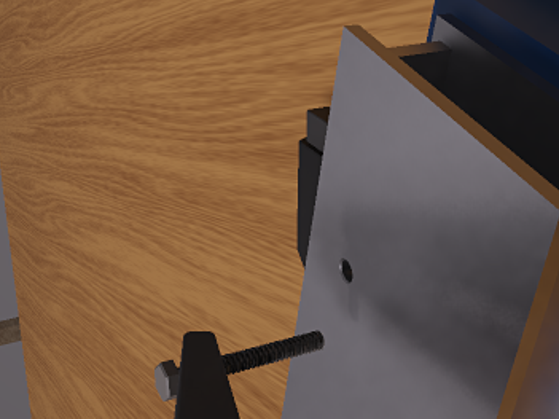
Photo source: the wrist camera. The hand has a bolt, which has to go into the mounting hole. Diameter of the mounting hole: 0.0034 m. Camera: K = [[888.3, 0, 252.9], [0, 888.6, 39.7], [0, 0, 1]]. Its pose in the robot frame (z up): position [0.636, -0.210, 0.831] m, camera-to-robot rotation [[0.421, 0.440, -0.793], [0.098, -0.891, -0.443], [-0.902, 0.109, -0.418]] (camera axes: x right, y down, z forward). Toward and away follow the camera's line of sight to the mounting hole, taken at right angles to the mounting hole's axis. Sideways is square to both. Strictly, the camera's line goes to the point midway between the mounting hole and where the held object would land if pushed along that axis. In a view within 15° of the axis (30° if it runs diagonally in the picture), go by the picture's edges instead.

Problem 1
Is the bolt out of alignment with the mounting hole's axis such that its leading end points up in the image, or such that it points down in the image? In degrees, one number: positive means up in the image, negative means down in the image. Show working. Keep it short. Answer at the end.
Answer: Leading end at [320, 339]
20 mm back along its center line: [201, 371]
If it were straight, that would be at [198, 374]
The difference has a component of 2.7 px up in the image
At about 7.45 px/mm, that's 2.7 / 7.45 = 0.4 mm
Its back end leans asin(0.4 / 20) = 1° that way, so its leading end points down in the image
Final answer: -1
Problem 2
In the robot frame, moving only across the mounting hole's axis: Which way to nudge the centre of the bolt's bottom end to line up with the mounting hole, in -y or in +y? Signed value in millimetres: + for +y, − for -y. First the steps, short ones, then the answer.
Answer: Move down in the image ≈ -8.8 mm, along [0.75, -0.67, 0.00]
Move away from the camera ≈ -2.4 mm, along [-0.67, -0.75, 0.00]
y: -8.8 × -0.67 + -2.4 × -0.75 = 7.7 mm
Final answer: +7.7
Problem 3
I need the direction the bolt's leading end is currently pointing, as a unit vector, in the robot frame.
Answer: [-0.03, -0.07, -1.00]
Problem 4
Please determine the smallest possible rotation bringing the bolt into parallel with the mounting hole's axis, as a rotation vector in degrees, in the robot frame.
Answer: [4, -2, 0]
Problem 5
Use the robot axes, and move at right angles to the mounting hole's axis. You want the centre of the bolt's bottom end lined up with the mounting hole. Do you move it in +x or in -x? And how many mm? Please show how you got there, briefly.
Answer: Move down in the image ≈ -8.8 mm, along [0.75, -0.67, 0.00]
Move away from the camera ≈ -2.4 mm, along [-0.67, -0.75, 0.00]
x: -8.8 × 0.75 + -2.4 × -0.67 = -5.0 mm
Final answer: 5.0 mm -x
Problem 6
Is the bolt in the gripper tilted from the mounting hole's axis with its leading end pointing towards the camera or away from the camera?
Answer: Away
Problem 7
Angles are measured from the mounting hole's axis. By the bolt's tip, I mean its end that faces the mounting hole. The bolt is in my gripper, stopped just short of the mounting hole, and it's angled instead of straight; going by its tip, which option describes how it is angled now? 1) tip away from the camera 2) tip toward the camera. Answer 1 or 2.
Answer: 1
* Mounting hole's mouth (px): [345, 271]
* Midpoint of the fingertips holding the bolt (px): [197, 360]
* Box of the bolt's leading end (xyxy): [315, 330, 325, 349]
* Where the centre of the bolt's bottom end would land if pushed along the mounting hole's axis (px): [354, 330]
